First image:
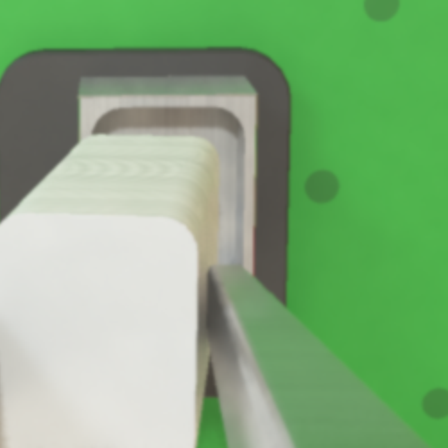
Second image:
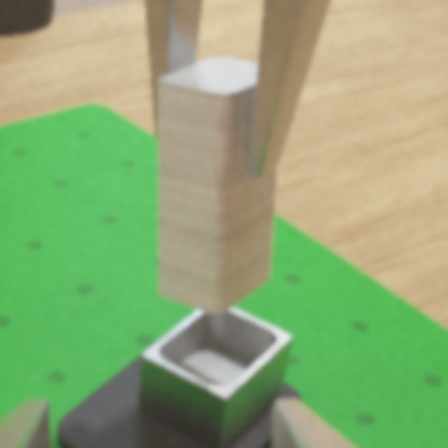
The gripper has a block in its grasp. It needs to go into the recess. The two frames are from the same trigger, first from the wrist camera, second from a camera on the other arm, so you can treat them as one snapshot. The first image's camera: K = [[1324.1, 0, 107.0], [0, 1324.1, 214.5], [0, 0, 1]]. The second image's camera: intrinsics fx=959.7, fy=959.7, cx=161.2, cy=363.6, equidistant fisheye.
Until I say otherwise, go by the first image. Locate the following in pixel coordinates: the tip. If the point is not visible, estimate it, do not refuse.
(145, 232)
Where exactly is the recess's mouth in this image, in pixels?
(167, 205)
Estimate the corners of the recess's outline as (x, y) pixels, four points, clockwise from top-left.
(89, 107), (245, 105), (242, 300), (92, 301)
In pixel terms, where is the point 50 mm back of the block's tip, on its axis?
(112, 306)
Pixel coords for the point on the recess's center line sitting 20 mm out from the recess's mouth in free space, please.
(172, 231)
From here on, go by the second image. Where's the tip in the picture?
(215, 284)
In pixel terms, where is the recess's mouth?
(219, 344)
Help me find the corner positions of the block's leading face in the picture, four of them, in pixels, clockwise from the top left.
(152, 293), (212, 254), (275, 275), (218, 317)
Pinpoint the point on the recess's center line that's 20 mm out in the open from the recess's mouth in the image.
(225, 297)
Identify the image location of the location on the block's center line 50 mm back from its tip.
(219, 140)
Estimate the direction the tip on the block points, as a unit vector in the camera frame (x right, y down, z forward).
[0.00, 0.84, 0.55]
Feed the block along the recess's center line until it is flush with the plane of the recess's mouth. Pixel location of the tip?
(208, 338)
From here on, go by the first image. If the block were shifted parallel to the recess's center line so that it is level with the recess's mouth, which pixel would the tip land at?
(142, 202)
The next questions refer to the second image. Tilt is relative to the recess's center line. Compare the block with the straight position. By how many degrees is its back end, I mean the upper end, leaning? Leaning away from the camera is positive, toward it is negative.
+6°
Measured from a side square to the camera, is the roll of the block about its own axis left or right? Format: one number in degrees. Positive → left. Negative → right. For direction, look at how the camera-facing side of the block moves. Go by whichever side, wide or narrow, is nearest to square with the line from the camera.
33
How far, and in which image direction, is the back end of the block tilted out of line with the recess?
5° to the left
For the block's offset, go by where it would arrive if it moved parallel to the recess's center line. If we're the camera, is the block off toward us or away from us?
away from us
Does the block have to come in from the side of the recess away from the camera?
Yes
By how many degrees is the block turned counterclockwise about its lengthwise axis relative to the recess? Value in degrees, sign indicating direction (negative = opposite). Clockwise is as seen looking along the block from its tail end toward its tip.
-1
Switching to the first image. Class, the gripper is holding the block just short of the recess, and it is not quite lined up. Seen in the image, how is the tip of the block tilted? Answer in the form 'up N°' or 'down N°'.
down 3°
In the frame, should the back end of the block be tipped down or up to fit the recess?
down
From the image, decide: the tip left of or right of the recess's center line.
Left
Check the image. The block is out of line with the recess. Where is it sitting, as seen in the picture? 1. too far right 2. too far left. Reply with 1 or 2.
2
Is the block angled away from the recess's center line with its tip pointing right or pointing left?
Right
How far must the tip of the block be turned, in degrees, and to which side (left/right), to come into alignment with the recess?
7 degrees, left
